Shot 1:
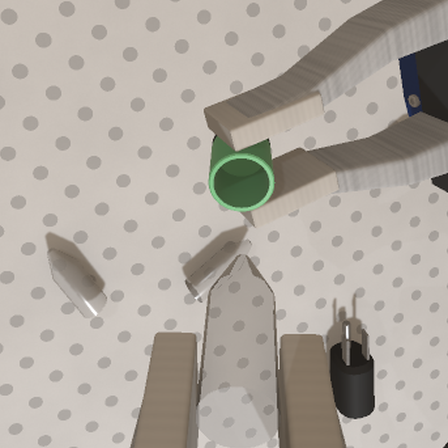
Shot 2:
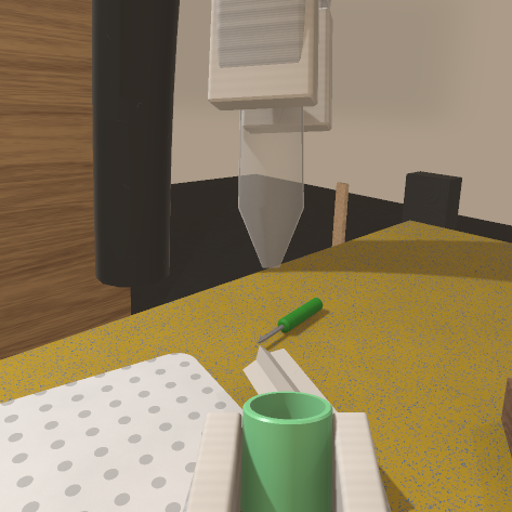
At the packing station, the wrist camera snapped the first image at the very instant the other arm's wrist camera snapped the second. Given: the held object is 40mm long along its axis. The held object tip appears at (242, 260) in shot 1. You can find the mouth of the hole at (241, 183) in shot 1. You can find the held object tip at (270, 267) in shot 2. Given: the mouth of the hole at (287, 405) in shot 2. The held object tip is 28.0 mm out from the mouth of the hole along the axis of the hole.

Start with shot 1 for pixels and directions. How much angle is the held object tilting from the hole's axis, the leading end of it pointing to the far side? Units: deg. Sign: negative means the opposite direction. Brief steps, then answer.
If it were straight, the held object would be seen about 37° from end-on
It's seen about 39° from end-on
Its back end leans 39 - 37 = 2° to the far side, so its leading end points to the near side
Final answer: -2

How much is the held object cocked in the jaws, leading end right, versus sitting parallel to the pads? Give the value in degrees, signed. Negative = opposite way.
2

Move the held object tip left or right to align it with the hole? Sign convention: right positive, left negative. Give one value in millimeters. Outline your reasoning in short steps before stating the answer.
Leading end at (242, 260), hole at (241, 183)
Gap along the axis ≈ 28.0 mm
Pushed straight in, it lands at (241, 196)
Its miss has a component of 0.3 px right
Scale that way ≈ 3.56 px/mm
Offset = 0.3 / 3.56 = 0.1 mm
Final answer: -0.1

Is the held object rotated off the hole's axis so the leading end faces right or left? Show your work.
Leading end at (242, 260)
30 mm back along its center line: (239, 367)
If it were straight, that would be at (243, 364)
The difference has a component of 4.4 px left
At about 5.41 px/mm, that's 4.4 / 5.41 = 0.8 mm
Its back end leans asin(0.8 / 30) = 2° that way, so its leading end points right
Final answer: right

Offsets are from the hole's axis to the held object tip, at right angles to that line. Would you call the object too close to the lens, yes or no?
No

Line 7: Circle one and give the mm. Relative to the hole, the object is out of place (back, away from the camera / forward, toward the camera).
Back, away from the camera, 4.3 mm

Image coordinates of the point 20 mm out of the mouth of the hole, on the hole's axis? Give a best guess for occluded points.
(241, 225)

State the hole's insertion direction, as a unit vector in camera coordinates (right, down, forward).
[0.03, -0.33, 0.94]

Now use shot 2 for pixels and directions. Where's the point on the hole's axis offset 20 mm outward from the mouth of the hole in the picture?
(289, 306)

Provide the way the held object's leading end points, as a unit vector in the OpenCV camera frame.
[0.00, 0.99, -0.15]

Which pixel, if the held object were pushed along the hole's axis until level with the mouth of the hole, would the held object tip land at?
(267, 403)
